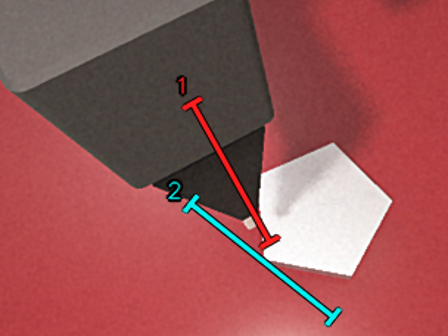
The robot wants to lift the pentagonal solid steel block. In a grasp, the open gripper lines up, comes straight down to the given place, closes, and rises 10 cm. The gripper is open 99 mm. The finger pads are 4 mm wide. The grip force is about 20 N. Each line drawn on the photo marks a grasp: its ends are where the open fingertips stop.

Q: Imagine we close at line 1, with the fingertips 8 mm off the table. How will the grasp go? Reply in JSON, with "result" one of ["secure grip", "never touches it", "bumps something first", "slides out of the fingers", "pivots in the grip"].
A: {"result": "bumps something first"}
